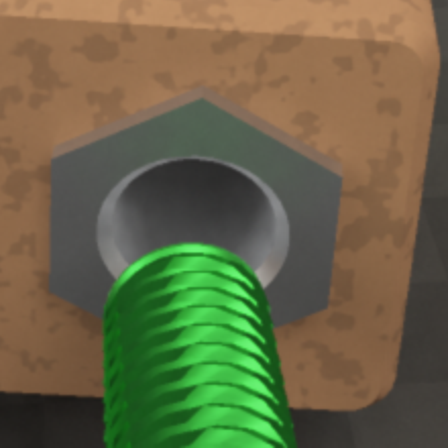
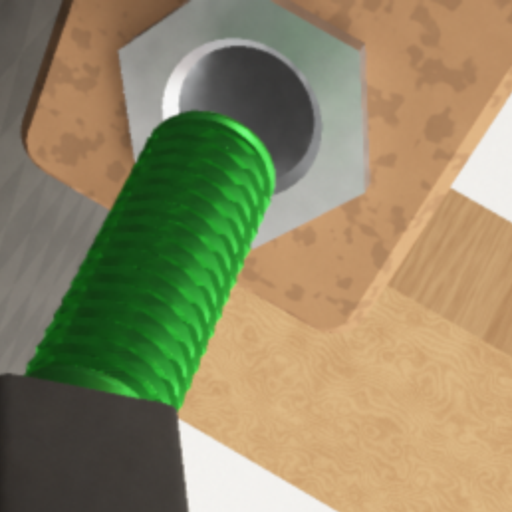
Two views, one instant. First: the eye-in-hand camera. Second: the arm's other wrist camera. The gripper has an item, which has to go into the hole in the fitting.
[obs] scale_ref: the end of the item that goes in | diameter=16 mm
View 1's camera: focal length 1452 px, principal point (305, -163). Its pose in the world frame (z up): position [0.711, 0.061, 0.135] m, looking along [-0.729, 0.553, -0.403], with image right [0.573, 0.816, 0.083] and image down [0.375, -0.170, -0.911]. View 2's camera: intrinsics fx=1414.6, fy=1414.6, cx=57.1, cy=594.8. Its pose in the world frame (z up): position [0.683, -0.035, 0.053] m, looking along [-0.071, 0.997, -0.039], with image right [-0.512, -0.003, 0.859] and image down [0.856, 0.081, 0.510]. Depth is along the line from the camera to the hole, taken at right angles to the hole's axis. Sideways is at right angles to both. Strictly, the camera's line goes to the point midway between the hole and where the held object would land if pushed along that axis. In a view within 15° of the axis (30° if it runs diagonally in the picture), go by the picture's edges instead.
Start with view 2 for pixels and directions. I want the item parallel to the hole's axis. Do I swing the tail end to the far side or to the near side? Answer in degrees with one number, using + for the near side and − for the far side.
6

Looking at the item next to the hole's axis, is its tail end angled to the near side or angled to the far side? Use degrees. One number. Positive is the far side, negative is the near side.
6

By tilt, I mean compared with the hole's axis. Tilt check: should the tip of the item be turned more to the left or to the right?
right

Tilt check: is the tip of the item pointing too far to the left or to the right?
left
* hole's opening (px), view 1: (193, 235)
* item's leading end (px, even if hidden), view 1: (185, 310)
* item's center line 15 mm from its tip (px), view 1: (197, 417)
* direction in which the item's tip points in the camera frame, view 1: [-0.15, -0.31, 0.94]
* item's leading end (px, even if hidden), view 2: (210, 167)
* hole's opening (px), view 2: (241, 121)
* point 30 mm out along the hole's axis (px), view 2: (144, 250)
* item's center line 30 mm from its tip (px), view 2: (122, 349)
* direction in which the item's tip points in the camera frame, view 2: [0.35, -0.78, 0.52]
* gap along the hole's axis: 11.2 mm
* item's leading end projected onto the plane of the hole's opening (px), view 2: (243, 122)
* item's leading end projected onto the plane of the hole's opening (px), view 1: (192, 233)

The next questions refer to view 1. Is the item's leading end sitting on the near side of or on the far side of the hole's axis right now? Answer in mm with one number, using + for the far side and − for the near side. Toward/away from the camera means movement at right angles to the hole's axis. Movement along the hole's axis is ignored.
-0.3
